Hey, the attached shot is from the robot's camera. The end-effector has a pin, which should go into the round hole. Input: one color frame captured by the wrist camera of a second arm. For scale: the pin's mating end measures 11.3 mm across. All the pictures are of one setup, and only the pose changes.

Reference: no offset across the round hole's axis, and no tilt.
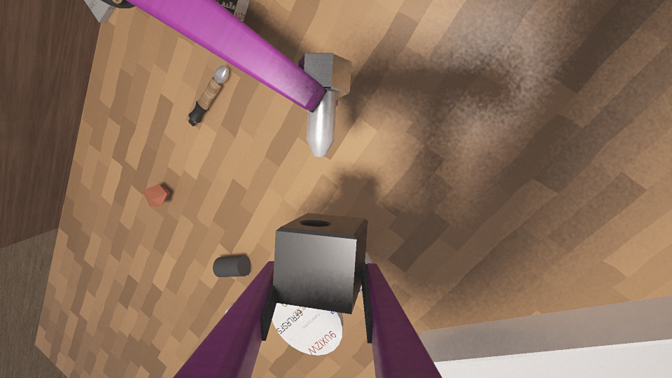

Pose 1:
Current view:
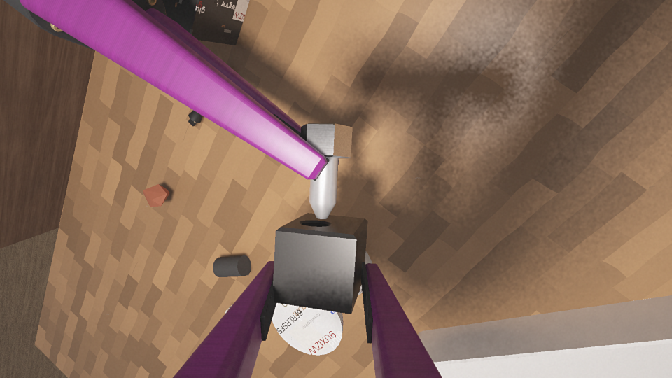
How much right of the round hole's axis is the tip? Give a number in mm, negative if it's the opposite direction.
+2.6

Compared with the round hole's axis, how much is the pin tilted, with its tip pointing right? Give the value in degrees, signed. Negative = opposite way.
+1

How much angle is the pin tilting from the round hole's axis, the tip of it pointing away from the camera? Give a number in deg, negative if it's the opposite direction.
-2

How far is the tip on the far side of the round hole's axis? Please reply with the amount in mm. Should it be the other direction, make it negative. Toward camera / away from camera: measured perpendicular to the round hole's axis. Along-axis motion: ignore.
+1.7

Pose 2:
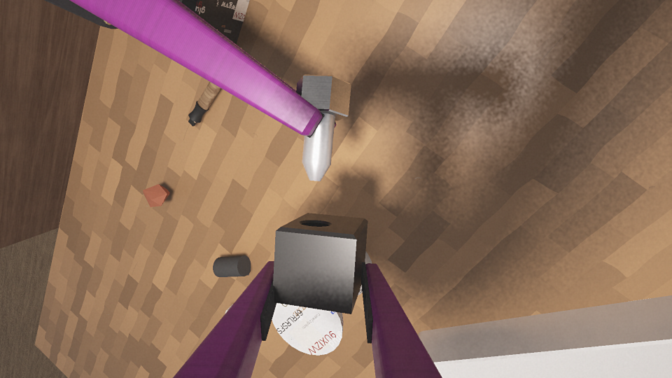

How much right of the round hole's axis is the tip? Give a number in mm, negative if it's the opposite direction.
-1.2

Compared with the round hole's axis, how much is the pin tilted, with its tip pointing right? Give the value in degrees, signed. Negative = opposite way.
-2

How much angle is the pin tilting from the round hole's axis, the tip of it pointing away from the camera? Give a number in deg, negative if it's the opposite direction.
-4

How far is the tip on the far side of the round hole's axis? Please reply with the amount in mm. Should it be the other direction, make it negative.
-6.5

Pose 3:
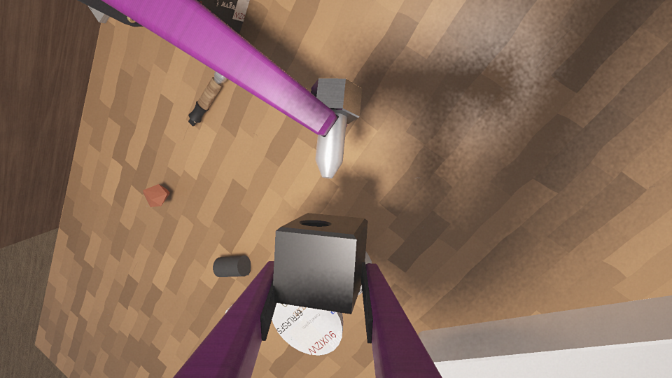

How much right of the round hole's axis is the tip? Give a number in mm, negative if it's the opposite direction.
+3.7

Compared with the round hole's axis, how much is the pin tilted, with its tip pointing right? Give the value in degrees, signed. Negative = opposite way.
-3

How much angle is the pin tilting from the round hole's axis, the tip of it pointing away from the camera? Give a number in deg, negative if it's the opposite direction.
-10

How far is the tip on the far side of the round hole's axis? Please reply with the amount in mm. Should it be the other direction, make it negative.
-1.1

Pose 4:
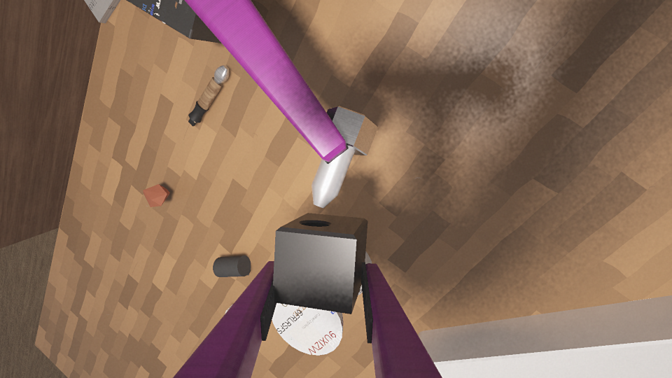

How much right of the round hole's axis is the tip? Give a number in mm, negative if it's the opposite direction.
+0.8

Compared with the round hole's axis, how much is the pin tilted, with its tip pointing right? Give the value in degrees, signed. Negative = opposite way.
-18

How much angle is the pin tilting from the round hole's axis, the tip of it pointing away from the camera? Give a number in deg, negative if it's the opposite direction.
-5

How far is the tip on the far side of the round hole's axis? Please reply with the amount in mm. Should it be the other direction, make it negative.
-4.6

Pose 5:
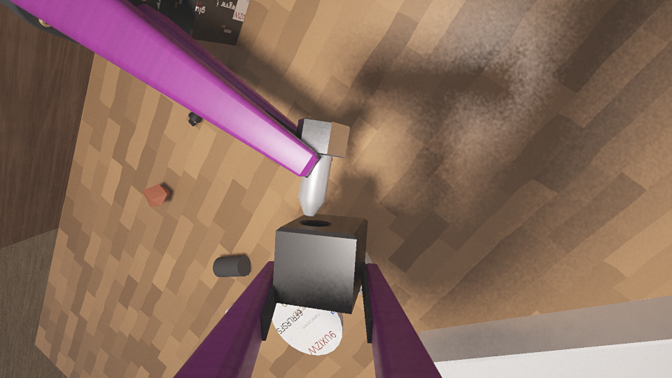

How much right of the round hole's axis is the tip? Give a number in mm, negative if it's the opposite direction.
-2.8

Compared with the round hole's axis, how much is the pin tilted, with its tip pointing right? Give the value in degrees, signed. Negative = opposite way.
-6

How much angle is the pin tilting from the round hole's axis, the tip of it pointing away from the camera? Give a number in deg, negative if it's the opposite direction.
+1

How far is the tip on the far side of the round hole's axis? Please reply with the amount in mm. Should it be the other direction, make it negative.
+0.9

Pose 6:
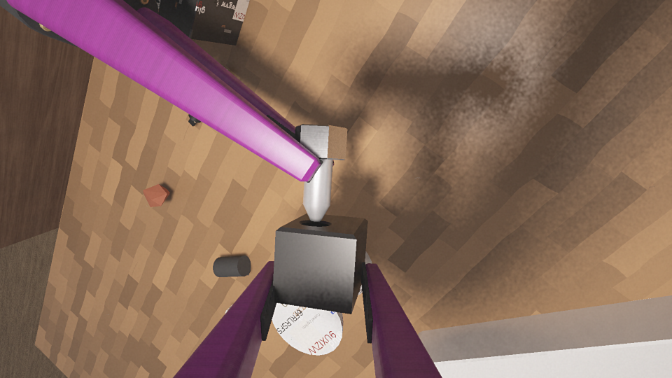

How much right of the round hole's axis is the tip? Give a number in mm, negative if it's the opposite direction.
+0.1

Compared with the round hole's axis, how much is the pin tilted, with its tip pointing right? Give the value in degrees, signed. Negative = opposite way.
0

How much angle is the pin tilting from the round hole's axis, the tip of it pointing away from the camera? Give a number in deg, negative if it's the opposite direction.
0

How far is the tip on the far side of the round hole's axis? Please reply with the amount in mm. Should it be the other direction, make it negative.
+0.1

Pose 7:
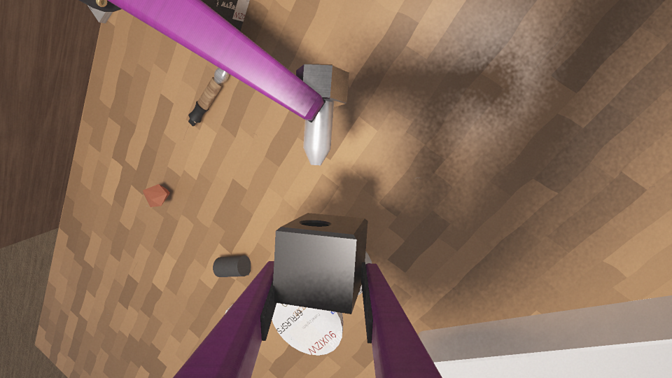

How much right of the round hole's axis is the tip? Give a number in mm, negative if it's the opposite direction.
-1.2

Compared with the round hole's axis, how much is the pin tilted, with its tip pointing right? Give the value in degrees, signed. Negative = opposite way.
-1

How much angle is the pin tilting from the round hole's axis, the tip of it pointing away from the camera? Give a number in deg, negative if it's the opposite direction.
0

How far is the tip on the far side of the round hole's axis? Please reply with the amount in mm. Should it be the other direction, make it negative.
+2.0
